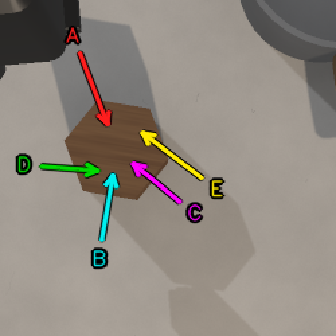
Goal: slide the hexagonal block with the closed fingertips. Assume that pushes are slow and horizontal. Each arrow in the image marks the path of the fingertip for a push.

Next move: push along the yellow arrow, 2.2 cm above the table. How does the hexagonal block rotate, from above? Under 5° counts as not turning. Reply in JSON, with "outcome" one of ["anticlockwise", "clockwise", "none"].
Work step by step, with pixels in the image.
The push goes from (201, 178) to (142, 133).
In the image, it goes mostly left.
The center of mass is at (118, 152).
The push's line passes above the center of mass.
Pushing left, above the center of mass, turns it counterclockwise.
Answer: {"outcome": "anticlockwise"}
